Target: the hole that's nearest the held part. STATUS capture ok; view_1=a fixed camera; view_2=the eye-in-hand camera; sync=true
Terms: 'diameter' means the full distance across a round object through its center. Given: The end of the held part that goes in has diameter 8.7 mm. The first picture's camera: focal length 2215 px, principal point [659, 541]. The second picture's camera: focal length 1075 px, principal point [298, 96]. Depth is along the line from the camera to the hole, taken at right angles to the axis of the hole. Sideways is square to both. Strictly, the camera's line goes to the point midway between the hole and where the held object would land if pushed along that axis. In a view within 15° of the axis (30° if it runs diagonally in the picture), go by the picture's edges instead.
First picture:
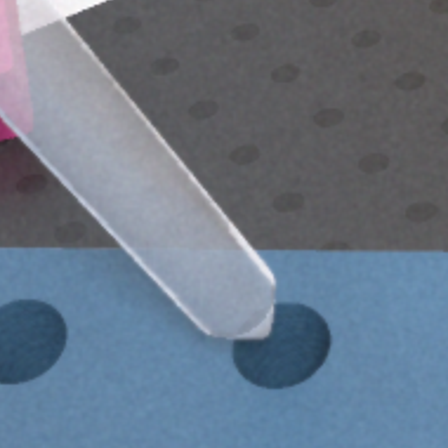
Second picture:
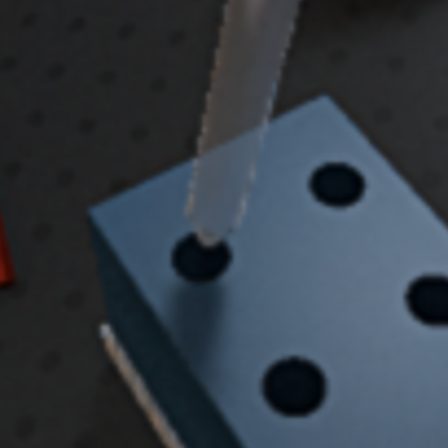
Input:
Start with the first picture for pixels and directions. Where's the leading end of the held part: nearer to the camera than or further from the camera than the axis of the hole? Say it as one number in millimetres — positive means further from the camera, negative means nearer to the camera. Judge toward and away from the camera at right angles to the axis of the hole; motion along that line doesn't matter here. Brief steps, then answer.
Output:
The first picture: tip at [260, 328], hole at [281, 345]
The second picture: tip at [207, 240], hole at [201, 256]
Let g be the gap along the axis, d the offset away from the first picture's camera, and s the offset to the right in the first picture
s ≈ -1.1 mm
In the first picture it looks 2.3 mm out along the axis: 0.57 g + 0.82 d = 2.3
In the second picture it looks 2.5 mm out along the axis: 0.55 g - 0.72 d + 0.44 s = 2.5
Solving: g = 4.8 mm, d = -0.5 mm
Final answer: -0.5

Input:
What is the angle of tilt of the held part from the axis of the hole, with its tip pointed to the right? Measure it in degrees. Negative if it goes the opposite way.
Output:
8

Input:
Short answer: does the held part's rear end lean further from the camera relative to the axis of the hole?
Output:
no

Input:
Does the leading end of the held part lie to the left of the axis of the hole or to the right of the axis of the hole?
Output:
left
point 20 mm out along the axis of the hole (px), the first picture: [226, 232]
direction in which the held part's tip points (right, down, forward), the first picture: [0.18, 0.31, 0.93]
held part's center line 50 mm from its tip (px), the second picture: [259, 18]
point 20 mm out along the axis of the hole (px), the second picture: [197, 183]
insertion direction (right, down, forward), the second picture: [-0.04, 0.66, 0.75]
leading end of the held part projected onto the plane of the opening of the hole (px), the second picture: [208, 257]
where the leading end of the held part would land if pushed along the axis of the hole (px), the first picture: [273, 353]

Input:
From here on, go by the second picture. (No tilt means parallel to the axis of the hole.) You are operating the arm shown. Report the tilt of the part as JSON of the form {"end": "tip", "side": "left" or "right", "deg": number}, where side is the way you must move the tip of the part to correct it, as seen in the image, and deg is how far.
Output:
{"end": "tip", "side": "right", "deg": 9}

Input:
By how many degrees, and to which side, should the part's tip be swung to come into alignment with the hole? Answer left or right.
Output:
9 degrees, right
